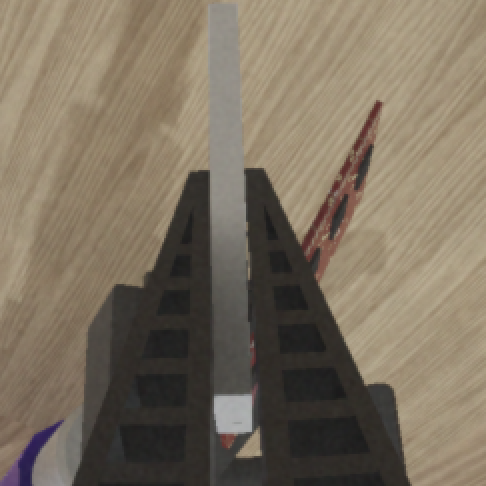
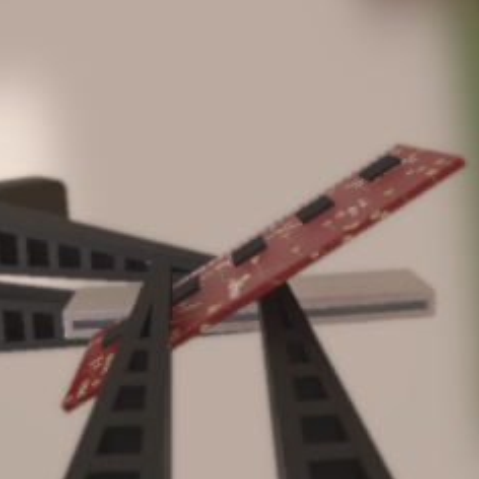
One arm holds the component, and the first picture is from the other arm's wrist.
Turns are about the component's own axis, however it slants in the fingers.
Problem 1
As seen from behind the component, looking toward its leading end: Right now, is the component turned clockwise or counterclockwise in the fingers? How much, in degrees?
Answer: 29° counterclockwise
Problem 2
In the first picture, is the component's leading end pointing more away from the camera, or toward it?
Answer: toward
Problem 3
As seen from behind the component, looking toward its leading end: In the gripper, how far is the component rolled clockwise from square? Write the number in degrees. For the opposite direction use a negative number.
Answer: -29
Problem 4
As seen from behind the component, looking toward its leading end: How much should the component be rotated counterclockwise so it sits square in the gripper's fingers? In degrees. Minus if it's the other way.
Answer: -29
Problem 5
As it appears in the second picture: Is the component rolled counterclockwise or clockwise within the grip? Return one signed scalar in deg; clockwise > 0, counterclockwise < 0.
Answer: -29
